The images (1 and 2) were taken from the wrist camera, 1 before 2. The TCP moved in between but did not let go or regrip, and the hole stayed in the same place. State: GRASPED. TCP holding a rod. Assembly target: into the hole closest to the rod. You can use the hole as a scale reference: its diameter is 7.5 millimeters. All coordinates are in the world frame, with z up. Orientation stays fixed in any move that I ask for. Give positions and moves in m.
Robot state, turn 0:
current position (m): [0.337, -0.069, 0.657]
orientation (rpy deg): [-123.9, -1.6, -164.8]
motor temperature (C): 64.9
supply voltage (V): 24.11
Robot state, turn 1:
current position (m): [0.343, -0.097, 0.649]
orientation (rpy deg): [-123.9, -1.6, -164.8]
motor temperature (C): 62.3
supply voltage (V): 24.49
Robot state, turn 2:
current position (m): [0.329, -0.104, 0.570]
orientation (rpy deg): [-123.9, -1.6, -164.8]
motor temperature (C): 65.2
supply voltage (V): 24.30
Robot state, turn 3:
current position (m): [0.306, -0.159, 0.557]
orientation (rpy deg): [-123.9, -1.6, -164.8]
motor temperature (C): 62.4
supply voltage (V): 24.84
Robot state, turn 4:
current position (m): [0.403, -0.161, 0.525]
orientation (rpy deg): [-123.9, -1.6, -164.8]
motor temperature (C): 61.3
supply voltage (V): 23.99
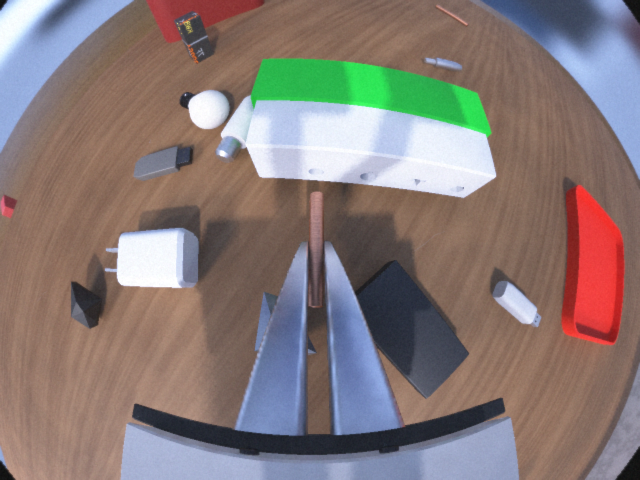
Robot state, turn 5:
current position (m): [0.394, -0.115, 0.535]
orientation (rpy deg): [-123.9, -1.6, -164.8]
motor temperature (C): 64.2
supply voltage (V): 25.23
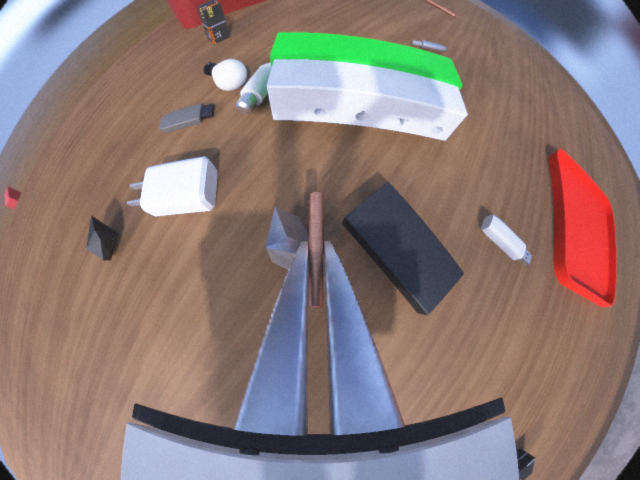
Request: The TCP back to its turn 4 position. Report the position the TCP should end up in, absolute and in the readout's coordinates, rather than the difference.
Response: [0.403, -0.161, 0.525]
